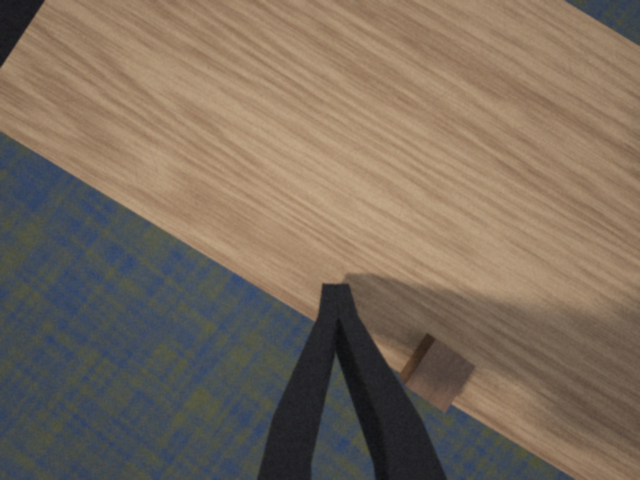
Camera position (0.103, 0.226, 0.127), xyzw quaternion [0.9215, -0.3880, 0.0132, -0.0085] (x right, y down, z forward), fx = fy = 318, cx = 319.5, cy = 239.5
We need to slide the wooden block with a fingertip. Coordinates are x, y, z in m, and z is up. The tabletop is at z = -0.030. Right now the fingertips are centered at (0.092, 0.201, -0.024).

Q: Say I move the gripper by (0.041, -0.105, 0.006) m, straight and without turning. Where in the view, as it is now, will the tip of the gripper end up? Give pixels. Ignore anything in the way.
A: (564, 400)

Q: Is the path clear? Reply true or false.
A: false

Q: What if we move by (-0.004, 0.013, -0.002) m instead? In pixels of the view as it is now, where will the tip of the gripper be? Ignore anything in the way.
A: (309, 288)

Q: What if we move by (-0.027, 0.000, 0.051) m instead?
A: (285, 391)
